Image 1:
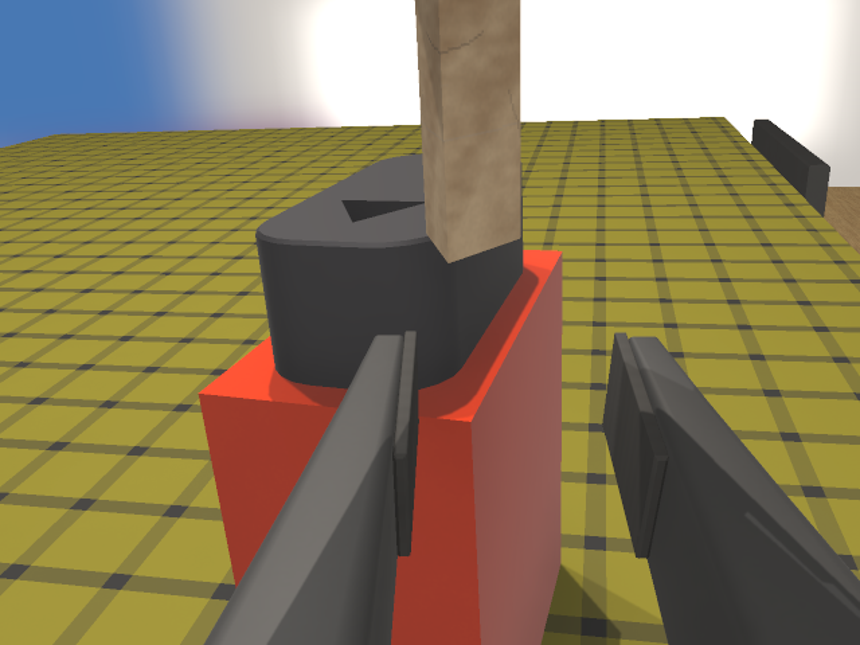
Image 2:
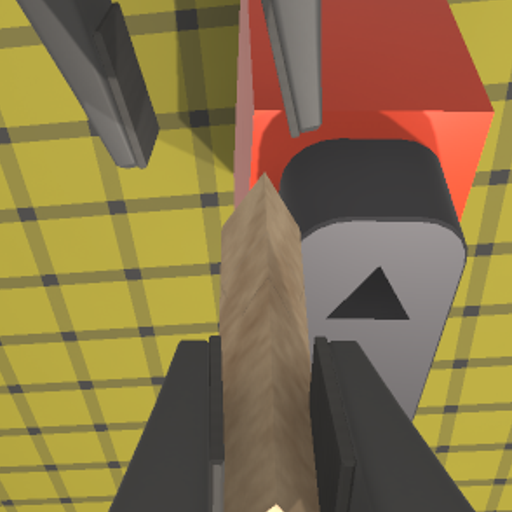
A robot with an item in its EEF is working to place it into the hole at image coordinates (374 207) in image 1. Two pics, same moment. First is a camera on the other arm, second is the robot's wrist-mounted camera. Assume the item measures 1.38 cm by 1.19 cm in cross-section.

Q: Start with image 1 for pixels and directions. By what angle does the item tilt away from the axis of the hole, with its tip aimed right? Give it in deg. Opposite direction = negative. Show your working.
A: Tip at (465, 244)
20 mm back along its center line: (460, 93)
If it were straight, that would be at (458, 93)
The difference has a component of 2.0 px right
At about 7.85 px/mm, that's 2.0 / 7.85 = 0.3 mm
Its back end leans asin(0.3 / 20) = 1° that way, so its tip points left
Answer: -1
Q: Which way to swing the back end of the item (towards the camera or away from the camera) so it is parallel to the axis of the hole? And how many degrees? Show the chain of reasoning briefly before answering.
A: Tip at (465, 244)
20 mm back along its center line: (460, 93)
If it were straight, that would be at (458, 93)
The difference has a component of 0.5 px towards the camera
At about 0.98 px/mm, that's 0.5 / 0.98 = 0.5 mm
Its back end leans asin(0.5 / 20) = 1° that way, so its tip points away from the camera
Answer: 1° away
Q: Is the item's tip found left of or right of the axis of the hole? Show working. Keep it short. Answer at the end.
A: Tip at (465, 244), hole at (374, 207)
Gap along the axis ≈ 1.3 mm
Pushed straight in, it lands at (465, 253)
Its miss has a component of 86.0 px right
Scale that way ≈ 6.43 px/mm
Offset = 86.0 / 6.43 = 13.4 mm
Answer: Right
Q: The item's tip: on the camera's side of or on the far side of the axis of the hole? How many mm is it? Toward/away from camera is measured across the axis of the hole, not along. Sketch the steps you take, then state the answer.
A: Image 1: tip at (465, 244), hole at (374, 207)
Image 2: tip at (261, 209), hole at (371, 302)
Let g be the gap along the axis, d the offset away from image 1's camera, and s the offset to the right in image 1
s ≈ 13.4 mm
In image 1 it looks -5.9 mm out along the axis: 0.97 g + 0.23 d - 0.01 s = -5.9
In image 2 it looks -19.1 mm out along the axis: 0.73 g + 0.68 d + 0.05 s = -19.1
Solving: g = 1.3 mm, d = -30.4 mm
Answer: 30.4 mm to the camera's side
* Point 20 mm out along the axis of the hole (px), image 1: (364, 87)
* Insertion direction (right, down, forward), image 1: [0.05, 0.92, 0.38]
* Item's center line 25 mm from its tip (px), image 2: (265, 313)
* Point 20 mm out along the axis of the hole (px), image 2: (386, 382)
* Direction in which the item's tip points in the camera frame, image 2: [0.04, -0.73, 0.69]
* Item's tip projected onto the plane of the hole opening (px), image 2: (261, 205)
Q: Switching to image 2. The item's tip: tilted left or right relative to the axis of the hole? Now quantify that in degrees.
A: 1° right
